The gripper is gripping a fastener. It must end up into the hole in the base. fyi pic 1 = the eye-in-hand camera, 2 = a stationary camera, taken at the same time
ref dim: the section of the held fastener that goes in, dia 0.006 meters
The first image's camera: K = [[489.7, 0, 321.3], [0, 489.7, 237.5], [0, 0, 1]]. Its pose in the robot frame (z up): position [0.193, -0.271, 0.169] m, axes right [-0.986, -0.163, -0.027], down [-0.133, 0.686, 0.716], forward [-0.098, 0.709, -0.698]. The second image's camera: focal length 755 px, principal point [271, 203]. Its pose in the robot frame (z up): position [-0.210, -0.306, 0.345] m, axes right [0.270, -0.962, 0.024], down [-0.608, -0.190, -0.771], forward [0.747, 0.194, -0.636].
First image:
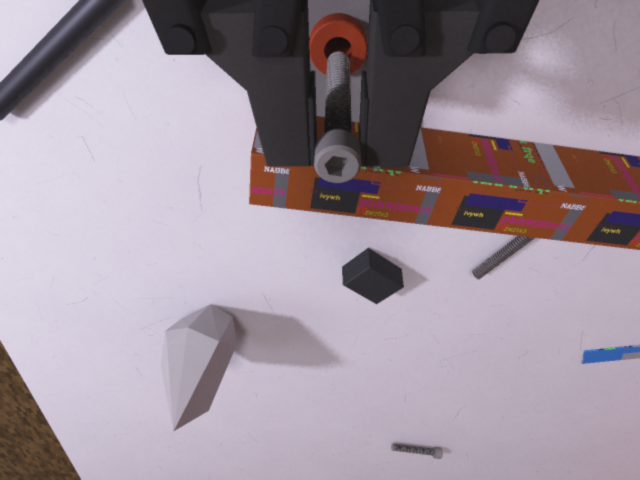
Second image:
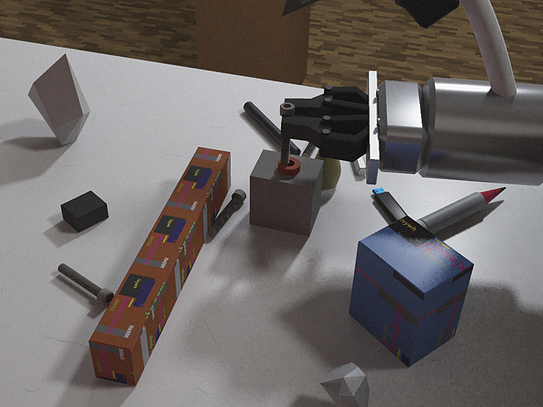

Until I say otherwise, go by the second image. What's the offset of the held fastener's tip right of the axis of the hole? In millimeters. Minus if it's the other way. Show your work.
Leading end at [284, 162], hole at [289, 163]
Gap along the axis ≈ 0.1 mm
Pushed straight in, it lands at [284, 162]
Its miss has a component of 4.4 px left
Scale that way ≈ 1.51 px/mm
Offset = 4.4 / 1.51 = 2.9 mm
Final answer: -2.9
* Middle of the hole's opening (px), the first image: [338, 50]
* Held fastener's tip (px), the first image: [338, 62]
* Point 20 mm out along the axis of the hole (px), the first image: [337, 90]
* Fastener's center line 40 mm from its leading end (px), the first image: [337, 153]
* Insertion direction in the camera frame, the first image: [0.03, -0.72, 0.70]
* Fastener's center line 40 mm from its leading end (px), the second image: [287, 111]
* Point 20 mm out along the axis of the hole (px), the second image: [290, 138]
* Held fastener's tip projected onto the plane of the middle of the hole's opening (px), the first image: [338, 61]
